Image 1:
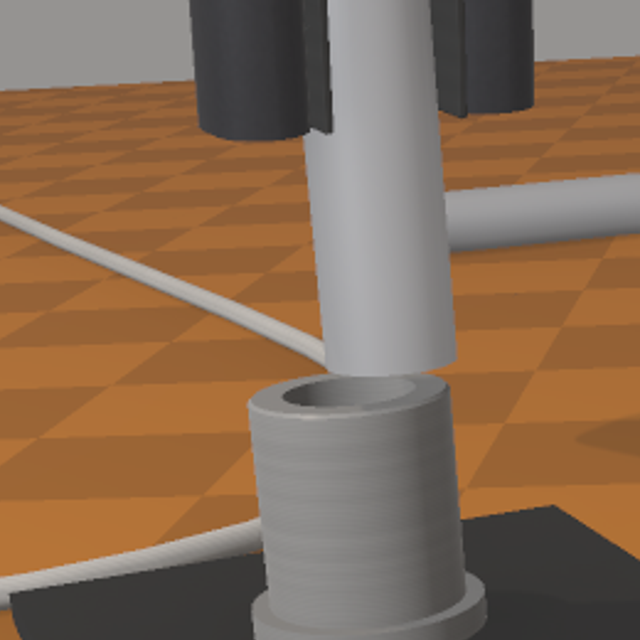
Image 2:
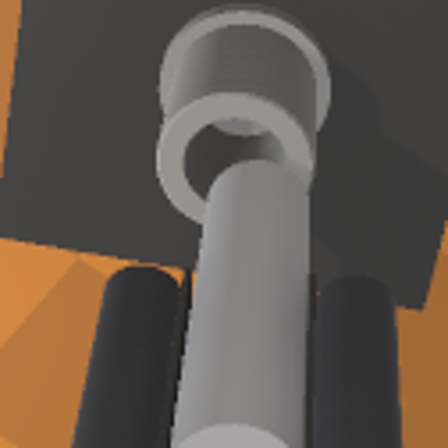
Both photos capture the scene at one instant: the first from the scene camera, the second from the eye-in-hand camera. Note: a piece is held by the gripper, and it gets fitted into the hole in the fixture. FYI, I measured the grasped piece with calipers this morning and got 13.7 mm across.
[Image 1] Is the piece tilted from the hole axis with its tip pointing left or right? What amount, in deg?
0.0 deg
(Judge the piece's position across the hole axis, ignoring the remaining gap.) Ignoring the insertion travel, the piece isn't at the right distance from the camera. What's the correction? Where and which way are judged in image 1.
Move it farther from the camera.
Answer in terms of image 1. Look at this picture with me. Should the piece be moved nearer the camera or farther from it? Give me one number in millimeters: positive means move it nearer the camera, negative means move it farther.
-2.5 mm
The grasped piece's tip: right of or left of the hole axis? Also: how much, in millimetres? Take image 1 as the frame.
Right, 4.7 mm
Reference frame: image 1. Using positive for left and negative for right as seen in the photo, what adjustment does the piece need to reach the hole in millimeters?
+4.7 mm
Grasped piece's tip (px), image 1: [391, 362]
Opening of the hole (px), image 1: [348, 391]
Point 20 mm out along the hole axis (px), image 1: [330, 199]
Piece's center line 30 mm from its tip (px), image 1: [365, 64]
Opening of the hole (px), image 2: [235, 165]
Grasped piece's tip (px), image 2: [258, 205]
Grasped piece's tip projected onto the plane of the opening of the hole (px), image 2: [259, 193]
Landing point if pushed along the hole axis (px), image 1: [394, 392]
